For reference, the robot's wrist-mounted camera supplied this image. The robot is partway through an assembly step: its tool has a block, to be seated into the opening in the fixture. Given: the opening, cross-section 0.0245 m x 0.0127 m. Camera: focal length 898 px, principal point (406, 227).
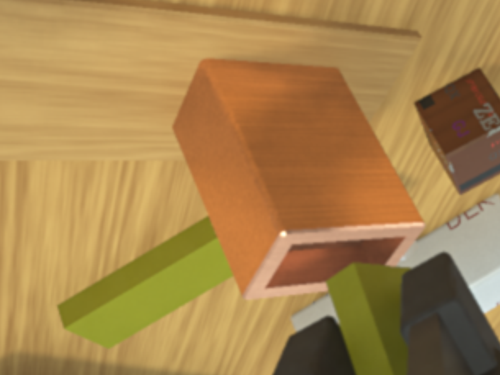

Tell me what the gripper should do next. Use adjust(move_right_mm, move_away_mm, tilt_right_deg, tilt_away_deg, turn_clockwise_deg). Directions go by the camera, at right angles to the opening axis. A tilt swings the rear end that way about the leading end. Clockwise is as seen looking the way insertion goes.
adjust(-5.1, 7.0, 6, -7, -15)

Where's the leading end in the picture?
(376, 274)

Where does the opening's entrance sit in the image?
(337, 261)

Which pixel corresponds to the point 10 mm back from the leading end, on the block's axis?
(395, 329)

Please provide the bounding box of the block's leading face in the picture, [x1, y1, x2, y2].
[325, 262, 423, 285]

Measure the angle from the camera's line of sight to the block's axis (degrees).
71 deg

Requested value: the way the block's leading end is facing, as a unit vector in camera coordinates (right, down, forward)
[-0.34, -0.87, 0.36]

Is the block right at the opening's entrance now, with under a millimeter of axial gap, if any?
no

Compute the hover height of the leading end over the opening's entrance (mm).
9 mm

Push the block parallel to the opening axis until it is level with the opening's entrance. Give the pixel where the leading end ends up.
(354, 232)

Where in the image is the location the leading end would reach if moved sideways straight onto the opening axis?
(357, 303)
